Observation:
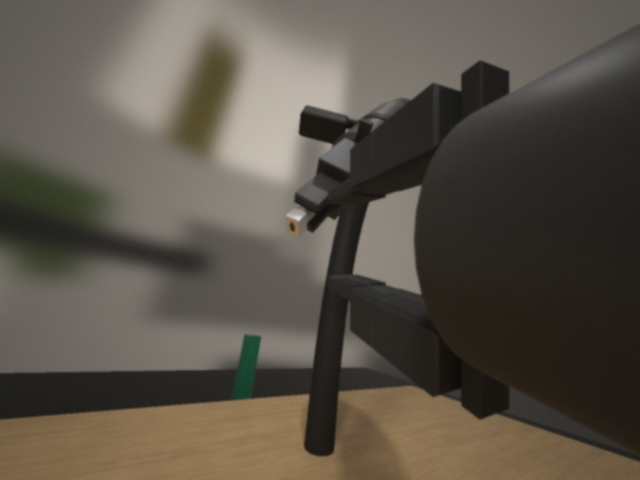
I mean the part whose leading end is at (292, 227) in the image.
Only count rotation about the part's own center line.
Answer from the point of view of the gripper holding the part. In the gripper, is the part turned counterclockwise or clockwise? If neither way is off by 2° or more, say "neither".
clockwise
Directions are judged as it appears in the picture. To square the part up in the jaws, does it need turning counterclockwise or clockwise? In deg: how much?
clockwise, 9°
